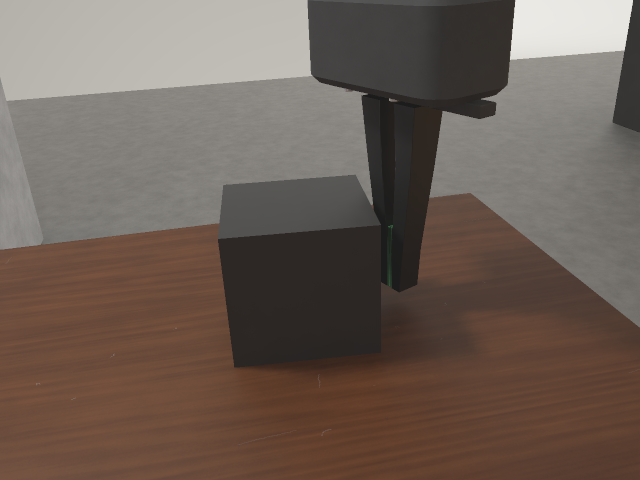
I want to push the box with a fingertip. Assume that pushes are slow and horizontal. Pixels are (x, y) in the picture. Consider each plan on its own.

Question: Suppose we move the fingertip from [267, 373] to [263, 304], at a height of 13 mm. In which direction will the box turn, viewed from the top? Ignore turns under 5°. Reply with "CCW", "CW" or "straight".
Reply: CW

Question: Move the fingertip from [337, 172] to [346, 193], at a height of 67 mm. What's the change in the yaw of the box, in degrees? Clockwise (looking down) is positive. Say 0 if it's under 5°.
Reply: 20

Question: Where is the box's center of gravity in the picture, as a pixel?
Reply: [298, 265]

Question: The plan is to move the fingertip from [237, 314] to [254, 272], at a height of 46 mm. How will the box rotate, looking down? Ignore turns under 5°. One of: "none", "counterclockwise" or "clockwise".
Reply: clockwise

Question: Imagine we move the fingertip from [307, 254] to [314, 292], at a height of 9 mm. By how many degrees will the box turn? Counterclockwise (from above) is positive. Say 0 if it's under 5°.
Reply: -16

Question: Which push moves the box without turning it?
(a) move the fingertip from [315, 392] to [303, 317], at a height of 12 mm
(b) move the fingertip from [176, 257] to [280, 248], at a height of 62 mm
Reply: (a)
